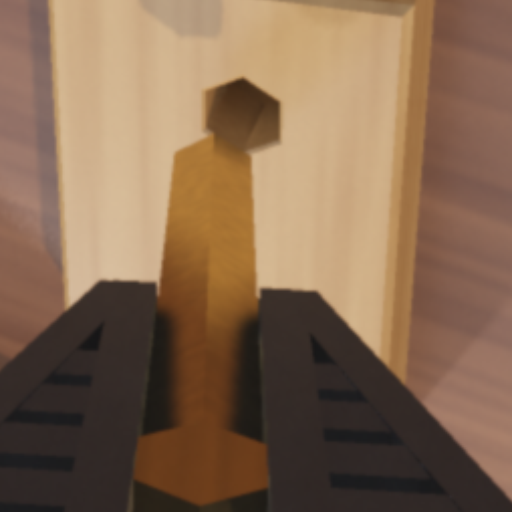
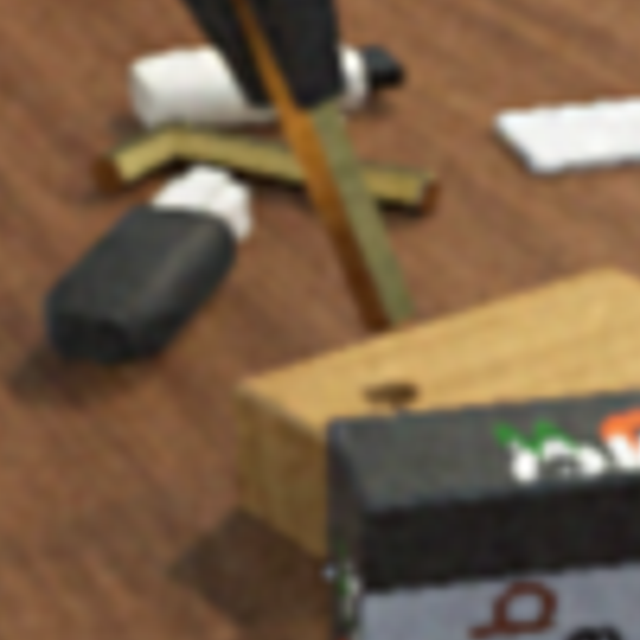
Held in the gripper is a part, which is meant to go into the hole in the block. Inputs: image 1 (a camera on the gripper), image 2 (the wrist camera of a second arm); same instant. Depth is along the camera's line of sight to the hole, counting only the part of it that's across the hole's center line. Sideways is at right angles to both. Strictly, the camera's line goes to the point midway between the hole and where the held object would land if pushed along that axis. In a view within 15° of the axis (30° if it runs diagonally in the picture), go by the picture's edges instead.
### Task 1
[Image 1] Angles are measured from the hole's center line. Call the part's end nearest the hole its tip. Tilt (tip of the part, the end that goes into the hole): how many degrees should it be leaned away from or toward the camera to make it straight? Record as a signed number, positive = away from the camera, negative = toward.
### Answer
-18°
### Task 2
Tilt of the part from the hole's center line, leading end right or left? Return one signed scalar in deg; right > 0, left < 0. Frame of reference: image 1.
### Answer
-8
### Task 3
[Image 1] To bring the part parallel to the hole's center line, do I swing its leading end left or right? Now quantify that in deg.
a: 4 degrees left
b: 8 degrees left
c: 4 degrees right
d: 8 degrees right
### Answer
d
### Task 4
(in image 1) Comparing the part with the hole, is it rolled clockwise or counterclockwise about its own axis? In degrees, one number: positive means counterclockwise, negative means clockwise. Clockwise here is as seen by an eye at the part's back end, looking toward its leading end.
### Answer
0
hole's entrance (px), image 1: [241, 116]
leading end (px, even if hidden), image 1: [212, 173]
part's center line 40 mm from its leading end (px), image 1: [202, 423]
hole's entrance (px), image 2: [391, 393]
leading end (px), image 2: [391, 321]
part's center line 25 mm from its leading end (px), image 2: [315, 130]
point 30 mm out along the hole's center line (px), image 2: [388, 157]
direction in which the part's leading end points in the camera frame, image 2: [0.34, 0.89, 0.31]
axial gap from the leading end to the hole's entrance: 9.4 mm
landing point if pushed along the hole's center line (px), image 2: [391, 393]
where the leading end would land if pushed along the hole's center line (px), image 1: [240, 116]
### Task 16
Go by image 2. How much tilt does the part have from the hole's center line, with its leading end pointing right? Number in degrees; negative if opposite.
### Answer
20
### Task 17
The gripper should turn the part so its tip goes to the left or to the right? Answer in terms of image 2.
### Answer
So the tip goes to the left.
